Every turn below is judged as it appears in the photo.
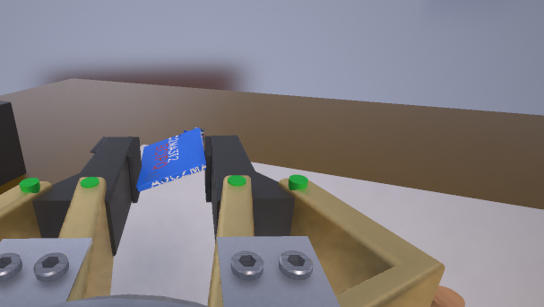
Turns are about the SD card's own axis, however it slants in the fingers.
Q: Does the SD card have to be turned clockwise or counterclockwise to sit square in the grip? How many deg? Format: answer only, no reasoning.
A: 19° clockwise
